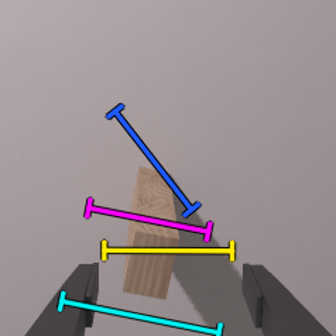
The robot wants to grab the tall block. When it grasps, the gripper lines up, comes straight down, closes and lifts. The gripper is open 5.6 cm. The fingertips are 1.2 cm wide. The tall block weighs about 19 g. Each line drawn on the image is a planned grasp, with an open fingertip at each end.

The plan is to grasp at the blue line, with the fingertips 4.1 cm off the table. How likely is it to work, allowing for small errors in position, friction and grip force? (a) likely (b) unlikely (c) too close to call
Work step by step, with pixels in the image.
Open fingertips: (115, 111) and (191, 209)
Way in: clear.
The fingers overlap it by 3.7 cm from their tips.
They only catch its edge, so the first finger pushes it aside.
Answer: b
